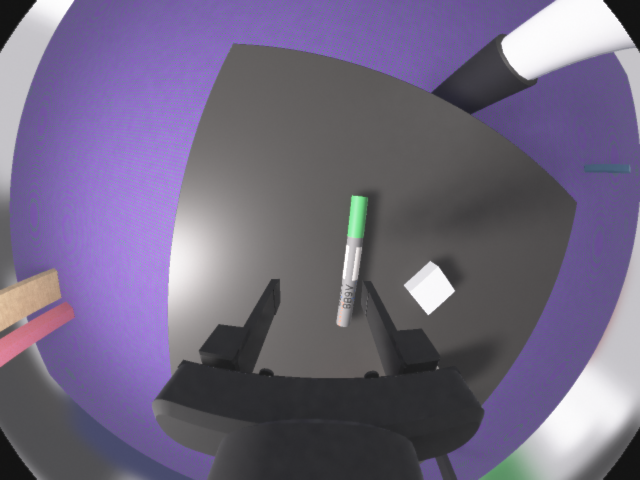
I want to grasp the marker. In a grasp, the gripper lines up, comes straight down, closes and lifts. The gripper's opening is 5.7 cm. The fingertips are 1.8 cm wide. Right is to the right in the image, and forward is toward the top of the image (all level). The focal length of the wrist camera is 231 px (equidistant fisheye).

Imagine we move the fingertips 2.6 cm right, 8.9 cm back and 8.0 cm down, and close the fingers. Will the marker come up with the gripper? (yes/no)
no

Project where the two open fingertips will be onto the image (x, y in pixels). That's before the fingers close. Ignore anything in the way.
[319, 332] and [368, 332]

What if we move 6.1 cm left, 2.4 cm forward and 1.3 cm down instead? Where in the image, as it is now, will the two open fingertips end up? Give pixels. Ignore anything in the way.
[206, 251] and [275, 253]
